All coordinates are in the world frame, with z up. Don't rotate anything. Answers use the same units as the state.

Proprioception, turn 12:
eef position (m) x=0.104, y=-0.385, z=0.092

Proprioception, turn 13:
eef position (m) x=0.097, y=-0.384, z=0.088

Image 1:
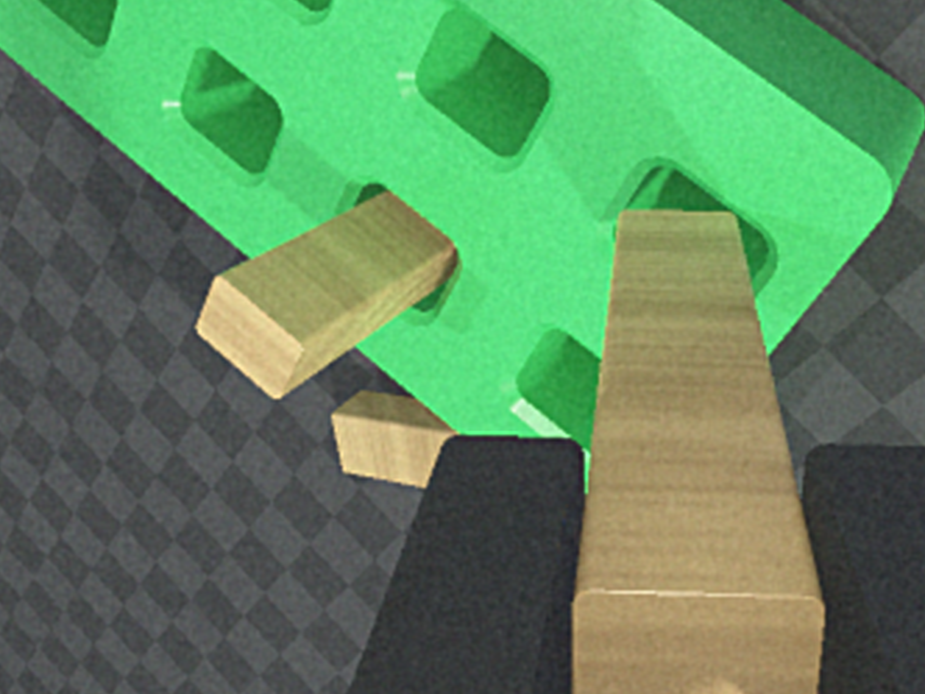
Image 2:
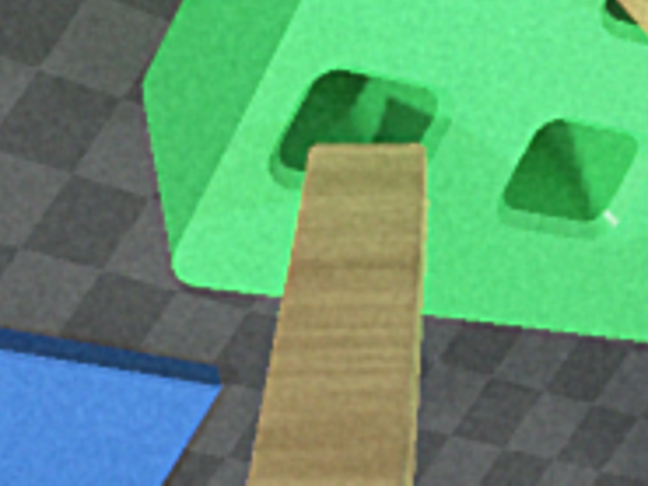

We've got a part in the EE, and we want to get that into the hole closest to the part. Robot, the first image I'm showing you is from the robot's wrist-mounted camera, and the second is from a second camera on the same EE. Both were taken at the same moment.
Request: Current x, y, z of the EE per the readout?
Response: x=0.097, y=-0.384, z=0.088

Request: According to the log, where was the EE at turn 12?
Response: x=0.104, y=-0.385, z=0.092

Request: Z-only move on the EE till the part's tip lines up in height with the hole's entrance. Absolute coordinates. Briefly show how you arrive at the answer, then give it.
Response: Now at x=0.097, y=-0.384, z=0.088
Move by x=0.000, y=0.000, z=-0.005
x: 0.097 + 0.000 = 0.097
y: -0.384 + 0.000 = -0.384
z: 0.088 - 0.005 = 0.083
So: x=0.097, y=-0.384, z=0.083

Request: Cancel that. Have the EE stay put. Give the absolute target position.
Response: x=0.097, y=-0.384, z=0.088
